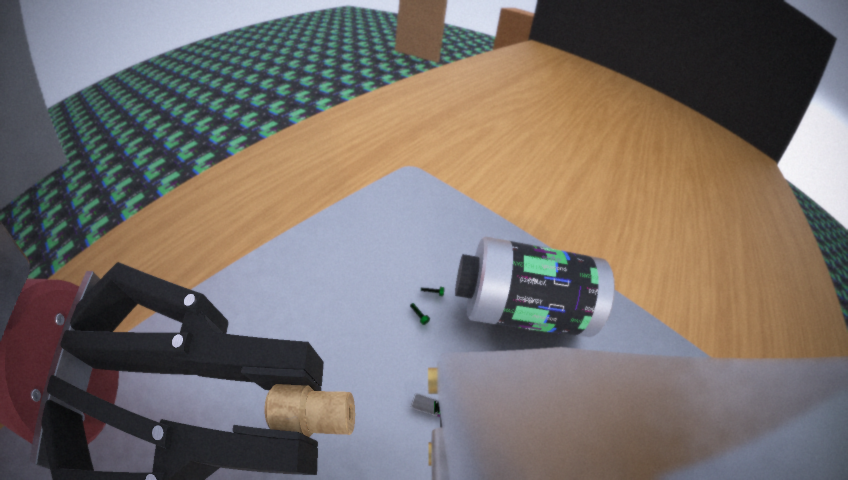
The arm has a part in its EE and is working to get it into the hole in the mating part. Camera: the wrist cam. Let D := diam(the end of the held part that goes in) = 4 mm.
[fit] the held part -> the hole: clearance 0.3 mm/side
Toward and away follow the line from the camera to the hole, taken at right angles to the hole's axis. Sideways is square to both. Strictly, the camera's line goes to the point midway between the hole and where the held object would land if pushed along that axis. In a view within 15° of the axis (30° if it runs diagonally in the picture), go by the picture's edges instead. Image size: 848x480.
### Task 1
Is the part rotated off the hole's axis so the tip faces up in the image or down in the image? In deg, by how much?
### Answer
up, 2°
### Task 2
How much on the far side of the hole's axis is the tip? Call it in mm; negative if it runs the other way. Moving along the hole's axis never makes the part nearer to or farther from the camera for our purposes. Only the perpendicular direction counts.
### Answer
-0.7
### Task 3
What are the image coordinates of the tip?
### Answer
[433, 407]
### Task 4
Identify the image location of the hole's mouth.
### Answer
[351, 413]
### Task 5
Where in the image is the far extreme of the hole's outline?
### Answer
[352, 413]
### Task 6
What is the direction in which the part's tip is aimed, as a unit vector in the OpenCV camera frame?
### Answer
[-1.00, 0.01, 0.01]
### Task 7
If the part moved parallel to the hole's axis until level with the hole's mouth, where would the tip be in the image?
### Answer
[350, 408]
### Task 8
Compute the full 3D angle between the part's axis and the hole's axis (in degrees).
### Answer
2°
